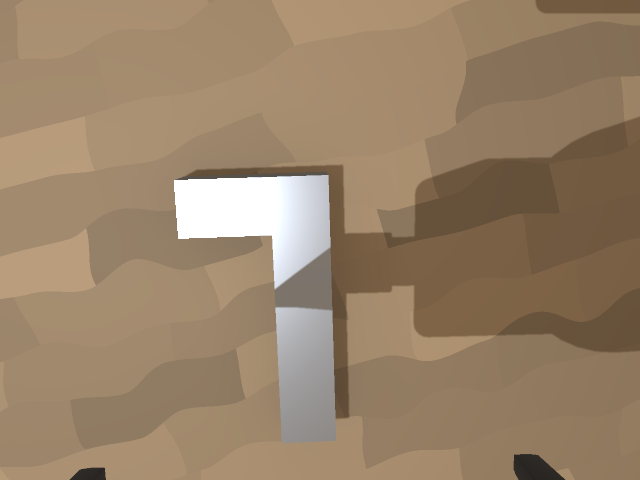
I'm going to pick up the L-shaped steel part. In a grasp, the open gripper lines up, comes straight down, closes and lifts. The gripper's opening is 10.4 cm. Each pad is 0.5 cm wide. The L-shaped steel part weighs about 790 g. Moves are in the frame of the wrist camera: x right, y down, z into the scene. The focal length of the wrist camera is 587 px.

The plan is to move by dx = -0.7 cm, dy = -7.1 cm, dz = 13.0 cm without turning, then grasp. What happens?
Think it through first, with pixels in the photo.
Open fingertips: (191, 215) and (409, 211)
Their height above the table: 0.5 cm
Way in: a finger hits the L-shaped steel part at (177, 216).
Answer: A finger hits the L-shaped steel part on the way in.
